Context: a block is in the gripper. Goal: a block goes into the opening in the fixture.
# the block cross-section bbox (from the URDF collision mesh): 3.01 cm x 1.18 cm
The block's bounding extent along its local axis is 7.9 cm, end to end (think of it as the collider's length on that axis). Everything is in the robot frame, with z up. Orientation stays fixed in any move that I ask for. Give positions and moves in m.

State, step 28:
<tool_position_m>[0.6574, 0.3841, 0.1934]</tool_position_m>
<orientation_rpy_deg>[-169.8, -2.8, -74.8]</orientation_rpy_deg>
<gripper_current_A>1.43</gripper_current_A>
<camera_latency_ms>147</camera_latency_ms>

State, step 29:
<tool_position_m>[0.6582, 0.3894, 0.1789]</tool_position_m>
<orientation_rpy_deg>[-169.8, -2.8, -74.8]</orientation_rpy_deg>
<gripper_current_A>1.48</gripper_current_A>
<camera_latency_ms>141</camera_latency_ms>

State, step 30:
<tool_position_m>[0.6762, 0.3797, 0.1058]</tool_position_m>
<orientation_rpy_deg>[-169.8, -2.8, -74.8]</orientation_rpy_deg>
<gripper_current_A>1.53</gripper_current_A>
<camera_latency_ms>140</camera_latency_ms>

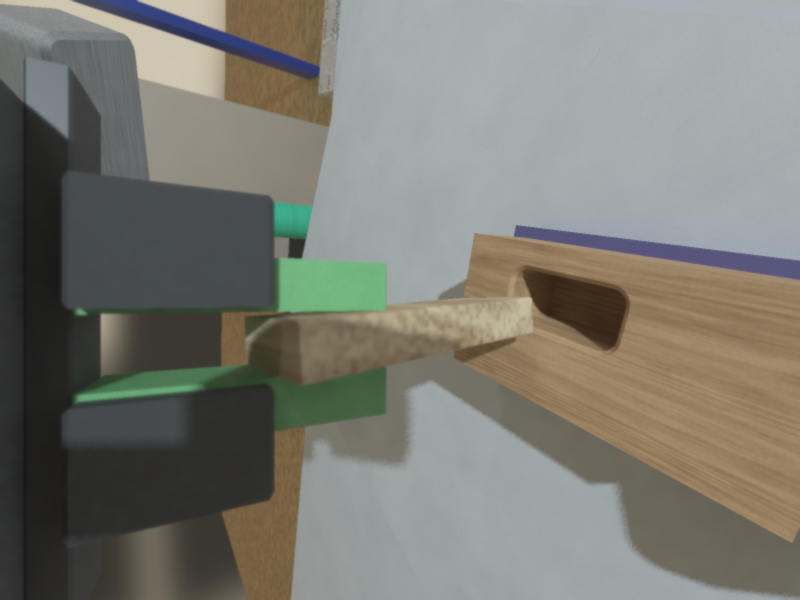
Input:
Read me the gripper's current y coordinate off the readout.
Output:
0.3797 m

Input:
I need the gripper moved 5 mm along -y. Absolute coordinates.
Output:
[0.6762, 0.3747, 0.1058]

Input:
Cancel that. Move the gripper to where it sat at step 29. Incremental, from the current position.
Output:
[-0.0180, 0.0097, 0.0731]

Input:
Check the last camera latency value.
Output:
140 ms
